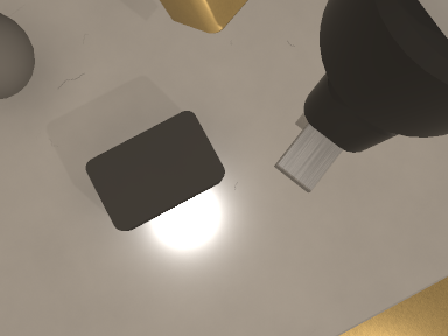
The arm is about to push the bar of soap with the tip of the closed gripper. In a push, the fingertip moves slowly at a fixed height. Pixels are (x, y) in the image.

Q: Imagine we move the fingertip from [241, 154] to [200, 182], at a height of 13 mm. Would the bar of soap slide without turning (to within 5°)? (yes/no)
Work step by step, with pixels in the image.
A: In the image, it goes mostly left.
The center of mass is at [157, 172].
The push's line passes below the center of mass.
Pushing left, below the center of mass, turns it clockwise.
Answer: no
